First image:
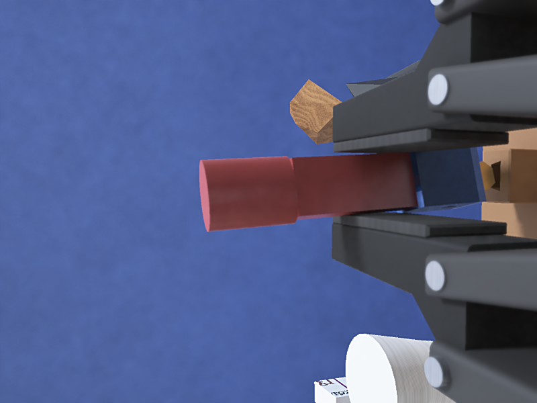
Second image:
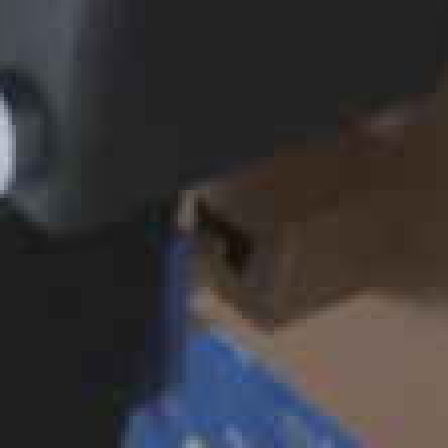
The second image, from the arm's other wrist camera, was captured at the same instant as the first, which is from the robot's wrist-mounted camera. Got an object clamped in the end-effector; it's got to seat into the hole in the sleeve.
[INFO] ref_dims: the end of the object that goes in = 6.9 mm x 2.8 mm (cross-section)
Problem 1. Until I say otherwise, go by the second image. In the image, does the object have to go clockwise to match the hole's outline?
Yes.
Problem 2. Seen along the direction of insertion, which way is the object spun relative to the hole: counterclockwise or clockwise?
It's spun counterclockwise.
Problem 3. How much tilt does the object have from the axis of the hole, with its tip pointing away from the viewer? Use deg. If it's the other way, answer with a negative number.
2
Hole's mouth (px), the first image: [495, 176]
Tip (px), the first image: [491, 176]
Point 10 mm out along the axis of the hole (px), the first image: [462, 175]
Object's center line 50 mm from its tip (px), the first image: [305, 188]
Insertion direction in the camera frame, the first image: [0.94, -0.01, 0.35]
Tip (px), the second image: [208, 245]
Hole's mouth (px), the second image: [221, 238]
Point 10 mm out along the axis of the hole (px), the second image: [109, 283]
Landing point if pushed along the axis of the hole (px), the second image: [220, 240]
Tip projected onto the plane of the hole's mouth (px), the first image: [495, 176]
